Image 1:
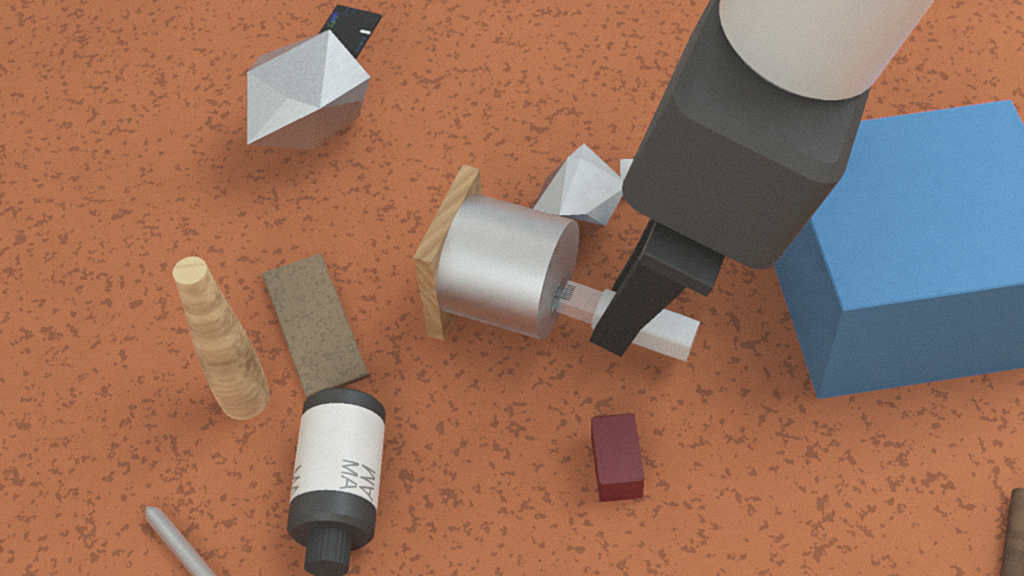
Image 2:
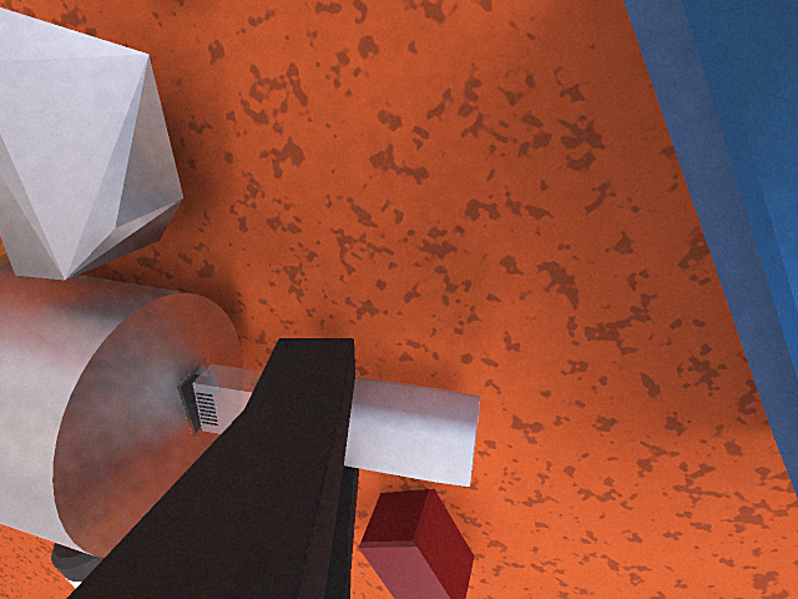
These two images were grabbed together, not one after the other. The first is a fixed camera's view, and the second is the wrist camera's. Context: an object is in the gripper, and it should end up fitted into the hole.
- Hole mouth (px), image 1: [557, 296]
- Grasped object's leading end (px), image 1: [562, 295]
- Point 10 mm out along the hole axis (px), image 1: [581, 303]
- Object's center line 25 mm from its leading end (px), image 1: [622, 316]
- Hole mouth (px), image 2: [199, 398]
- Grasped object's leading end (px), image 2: [205, 397]
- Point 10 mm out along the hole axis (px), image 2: [242, 408]
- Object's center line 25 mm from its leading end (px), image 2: [324, 416]
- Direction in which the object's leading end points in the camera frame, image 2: [-0.98, -0.11, 0.19]
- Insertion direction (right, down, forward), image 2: [-0.95, -0.14, 0.27]
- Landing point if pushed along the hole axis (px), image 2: [198, 395]
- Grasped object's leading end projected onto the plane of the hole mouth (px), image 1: [557, 294]

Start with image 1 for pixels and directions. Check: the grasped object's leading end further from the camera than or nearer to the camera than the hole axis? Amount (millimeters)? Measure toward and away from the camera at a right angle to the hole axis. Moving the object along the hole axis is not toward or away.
0.5 mm further

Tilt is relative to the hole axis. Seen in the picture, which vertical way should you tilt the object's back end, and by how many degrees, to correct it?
Up, 3°

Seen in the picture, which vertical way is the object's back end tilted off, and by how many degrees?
Down, 3°

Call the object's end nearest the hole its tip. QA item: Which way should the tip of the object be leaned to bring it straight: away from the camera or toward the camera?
The tip should be leaned 4° away from the camera.

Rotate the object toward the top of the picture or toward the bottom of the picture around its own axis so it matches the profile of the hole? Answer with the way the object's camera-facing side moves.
Down
